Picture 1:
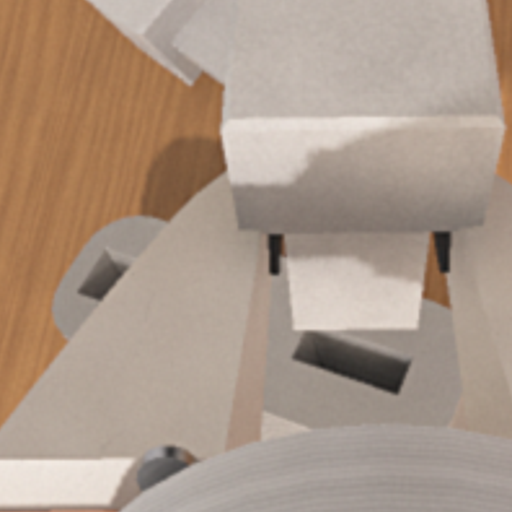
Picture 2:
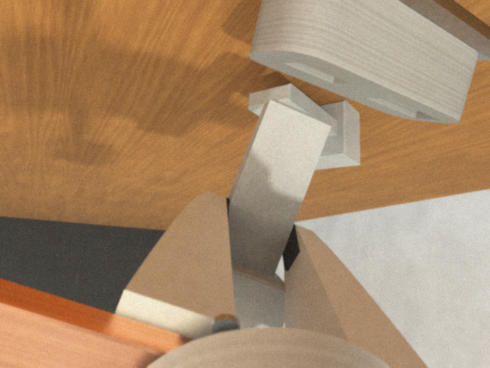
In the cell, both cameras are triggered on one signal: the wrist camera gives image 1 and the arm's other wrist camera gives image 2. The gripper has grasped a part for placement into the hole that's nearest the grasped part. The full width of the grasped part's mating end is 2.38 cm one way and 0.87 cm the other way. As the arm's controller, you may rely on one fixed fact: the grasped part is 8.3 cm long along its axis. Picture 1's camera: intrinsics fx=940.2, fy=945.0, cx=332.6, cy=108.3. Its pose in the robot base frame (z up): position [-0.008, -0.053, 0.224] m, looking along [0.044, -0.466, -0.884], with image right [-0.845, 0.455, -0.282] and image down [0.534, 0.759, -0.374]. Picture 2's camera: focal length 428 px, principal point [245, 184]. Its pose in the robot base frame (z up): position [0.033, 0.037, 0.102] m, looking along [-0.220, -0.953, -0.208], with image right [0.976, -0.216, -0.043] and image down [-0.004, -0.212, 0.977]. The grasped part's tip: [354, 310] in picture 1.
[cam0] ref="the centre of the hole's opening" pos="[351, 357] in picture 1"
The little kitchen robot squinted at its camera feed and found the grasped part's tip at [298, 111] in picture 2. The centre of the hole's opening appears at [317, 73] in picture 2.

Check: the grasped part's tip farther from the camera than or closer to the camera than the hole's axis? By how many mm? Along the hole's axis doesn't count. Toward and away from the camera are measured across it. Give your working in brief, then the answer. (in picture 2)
Picture 2: tip at [298, 111], hole at [317, 73]
Picture 1: tip at [354, 310], hole at [351, 357]
Let g be the gap along the axis, d the offset away from picture 2's camera, and s the offset to the right in picture 2
s ≈ -3.3 mm
In picture 2 it looks 14.2 mm out along the axis: 0.98 g + 0.2 d = 14.2
In picture 1 it looks 8.3 mm out along the axis: 0.47 g + 0.88 d - 0.02 s = 8.3
Solving: g = 14.1 mm, d = 1.8 mm
Answer: farther, 1.8 mm

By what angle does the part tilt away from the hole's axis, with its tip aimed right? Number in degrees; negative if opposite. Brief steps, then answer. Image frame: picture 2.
Tip at [298, 111]
50 mm back along its center line: [247, 243]
If it were straight, that would be at [264, 246]
The difference has a component of 16.5 px left
At about 2.78 px/mm, that's 16.5 / 2.78 = 5.9 mm
Its back end leans asin(5.9 / 50) = 7° that way, so its tip points right
Answer: 7

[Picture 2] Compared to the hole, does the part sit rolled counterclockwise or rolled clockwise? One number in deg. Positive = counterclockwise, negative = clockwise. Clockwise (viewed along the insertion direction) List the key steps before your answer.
Across its tip, its midline runs from [270, 99] to [325, 123]
Matched to the hole, that would run from [276, 99] to [318, 123]
So it's rolled about 24° counterclockwise
Answer: 24

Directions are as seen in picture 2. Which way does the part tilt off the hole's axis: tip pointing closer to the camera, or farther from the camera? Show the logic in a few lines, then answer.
If it were straight, the part would be seen about 84° from end-on
It's seen about 77° from end-on
Its back end leans 84 - 77 = 7° closer to the camera, so its tip points farther from the camera
Answer: farther

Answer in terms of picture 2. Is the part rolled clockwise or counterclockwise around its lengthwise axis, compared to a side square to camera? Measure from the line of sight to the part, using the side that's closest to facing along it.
clockwise
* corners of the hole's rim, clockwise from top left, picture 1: [308, 321], [413, 356], [398, 395], [290, 358]
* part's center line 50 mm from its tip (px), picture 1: [357, 167]
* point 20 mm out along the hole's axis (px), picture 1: [337, 308]
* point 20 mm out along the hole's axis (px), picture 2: [303, 129]
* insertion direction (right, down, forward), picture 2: [0.24, -0.97, -0.08]
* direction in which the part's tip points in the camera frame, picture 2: [0.36, -0.93, 0.02]
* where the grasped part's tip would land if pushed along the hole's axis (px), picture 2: [308, 72]
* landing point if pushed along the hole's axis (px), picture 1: [364, 345]
